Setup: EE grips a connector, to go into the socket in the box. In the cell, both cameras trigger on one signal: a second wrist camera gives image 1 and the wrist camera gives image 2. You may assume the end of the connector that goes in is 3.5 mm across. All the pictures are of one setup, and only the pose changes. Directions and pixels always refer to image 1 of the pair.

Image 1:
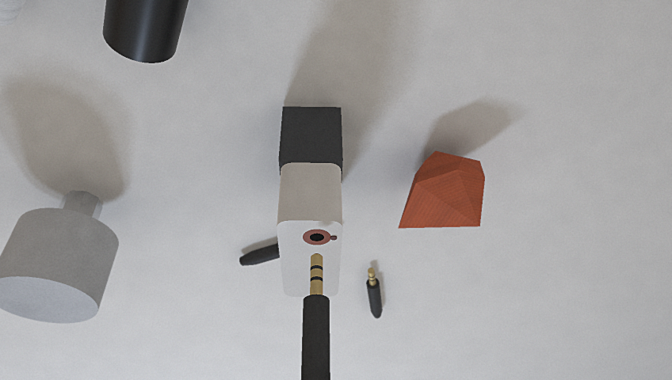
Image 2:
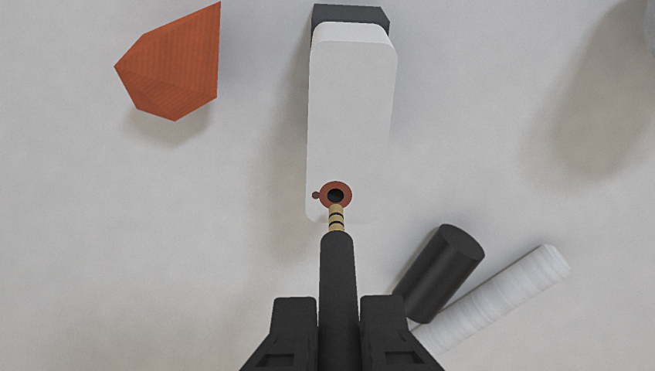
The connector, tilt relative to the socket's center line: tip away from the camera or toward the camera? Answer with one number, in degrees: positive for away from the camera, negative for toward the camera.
0
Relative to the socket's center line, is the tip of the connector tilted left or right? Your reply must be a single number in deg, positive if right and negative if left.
0
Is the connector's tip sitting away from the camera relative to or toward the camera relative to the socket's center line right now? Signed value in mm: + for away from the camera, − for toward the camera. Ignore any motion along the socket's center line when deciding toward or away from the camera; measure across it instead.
0.0
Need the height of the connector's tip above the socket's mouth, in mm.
6.3 mm

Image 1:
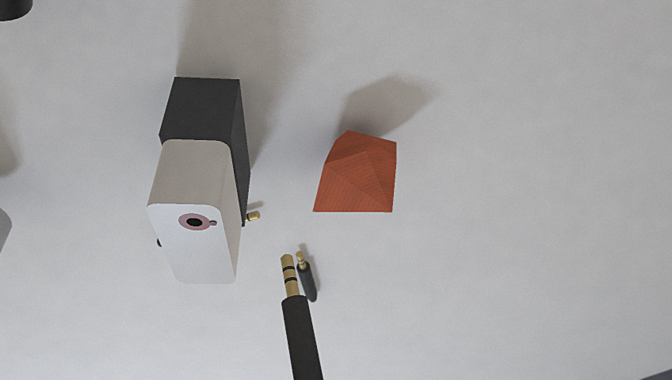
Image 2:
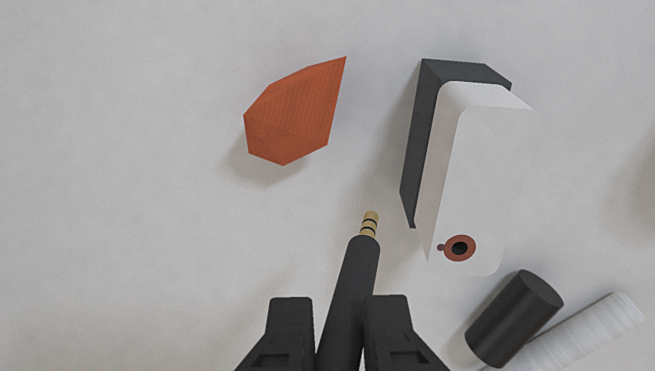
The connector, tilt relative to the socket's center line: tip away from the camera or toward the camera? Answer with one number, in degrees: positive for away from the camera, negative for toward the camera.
3
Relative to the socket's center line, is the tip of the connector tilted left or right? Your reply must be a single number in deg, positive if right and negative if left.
-11
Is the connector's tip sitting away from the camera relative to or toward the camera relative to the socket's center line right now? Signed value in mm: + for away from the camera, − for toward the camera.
6.5
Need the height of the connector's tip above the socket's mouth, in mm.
4.3 mm

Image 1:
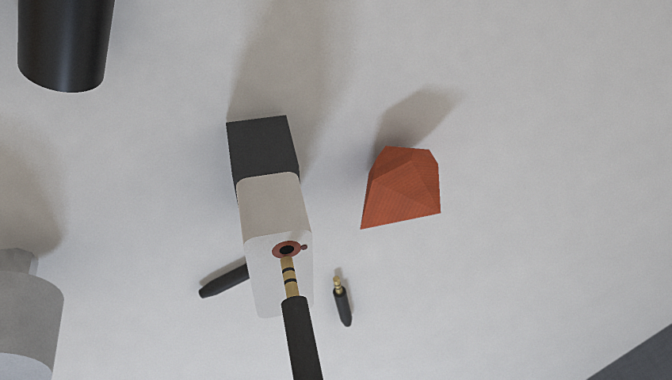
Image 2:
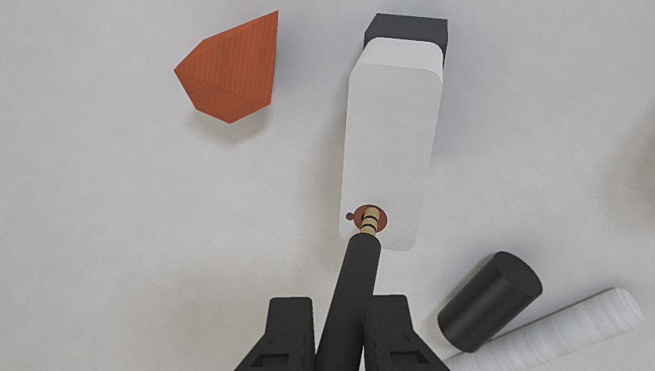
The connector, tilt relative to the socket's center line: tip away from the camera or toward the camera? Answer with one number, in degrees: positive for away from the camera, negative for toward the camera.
-2
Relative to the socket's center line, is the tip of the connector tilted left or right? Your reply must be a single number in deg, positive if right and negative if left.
0
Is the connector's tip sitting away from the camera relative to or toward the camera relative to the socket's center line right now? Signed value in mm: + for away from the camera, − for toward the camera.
2.6
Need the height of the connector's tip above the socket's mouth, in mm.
0.9 mm

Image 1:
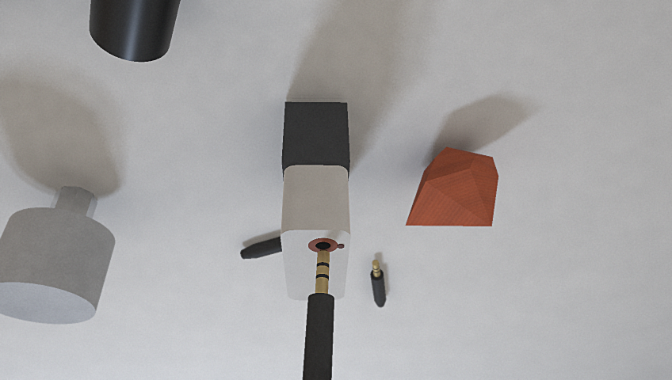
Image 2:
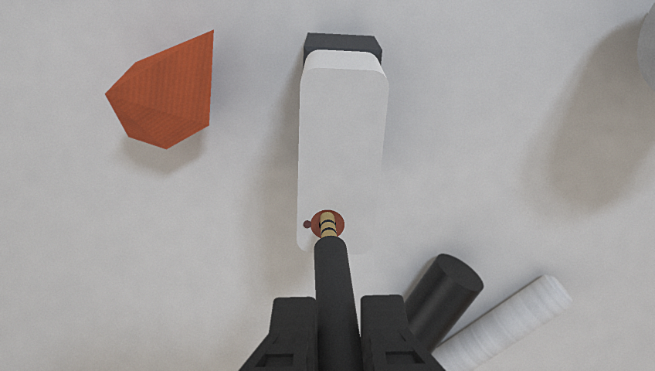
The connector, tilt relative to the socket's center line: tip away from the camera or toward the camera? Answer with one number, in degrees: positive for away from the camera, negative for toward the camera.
0
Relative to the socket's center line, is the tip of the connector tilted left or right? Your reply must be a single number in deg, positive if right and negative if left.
3
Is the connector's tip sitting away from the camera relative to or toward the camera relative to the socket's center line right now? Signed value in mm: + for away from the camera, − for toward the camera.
2.5
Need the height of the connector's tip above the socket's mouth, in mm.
0.6 mm

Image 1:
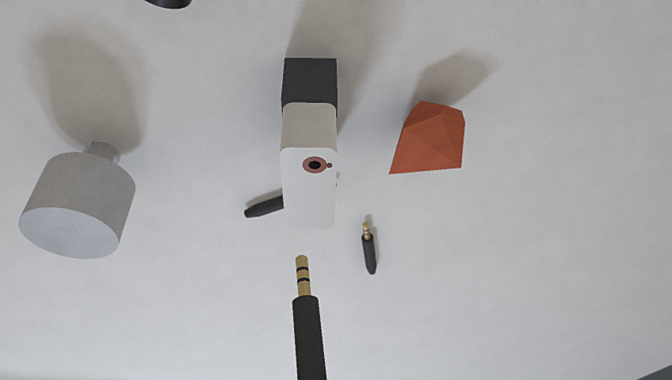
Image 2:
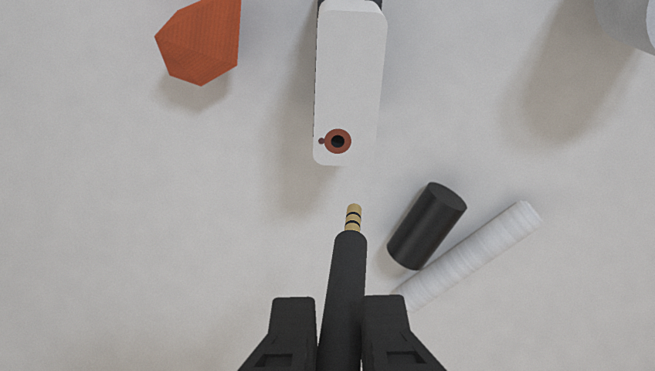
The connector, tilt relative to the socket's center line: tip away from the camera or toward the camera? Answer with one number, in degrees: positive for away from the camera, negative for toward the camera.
1
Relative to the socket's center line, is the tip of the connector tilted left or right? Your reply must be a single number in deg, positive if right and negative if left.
-6
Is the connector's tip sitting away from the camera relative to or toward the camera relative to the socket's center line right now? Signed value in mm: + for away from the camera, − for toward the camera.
-0.9
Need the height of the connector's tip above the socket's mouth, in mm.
36.8 mm
